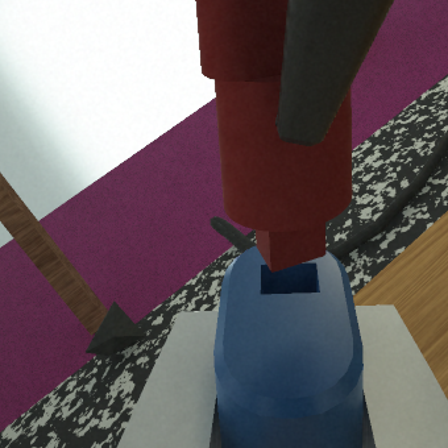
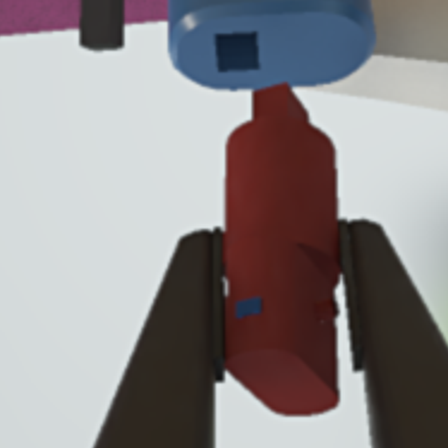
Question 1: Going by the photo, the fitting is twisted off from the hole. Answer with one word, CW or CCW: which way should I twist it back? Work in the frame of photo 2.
CW
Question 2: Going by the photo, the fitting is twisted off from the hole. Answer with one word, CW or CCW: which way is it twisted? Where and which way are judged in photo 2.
CCW
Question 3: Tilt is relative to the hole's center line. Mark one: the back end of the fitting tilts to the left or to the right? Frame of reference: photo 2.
left
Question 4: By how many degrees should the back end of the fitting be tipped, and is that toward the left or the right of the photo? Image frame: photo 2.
2.5°, toward the right.
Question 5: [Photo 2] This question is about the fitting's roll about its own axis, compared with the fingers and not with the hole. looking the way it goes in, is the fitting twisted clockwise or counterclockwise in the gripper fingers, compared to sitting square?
counterclockwise
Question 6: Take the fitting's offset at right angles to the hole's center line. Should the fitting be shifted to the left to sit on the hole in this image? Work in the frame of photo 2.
Yes
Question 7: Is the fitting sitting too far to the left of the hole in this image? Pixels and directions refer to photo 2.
No
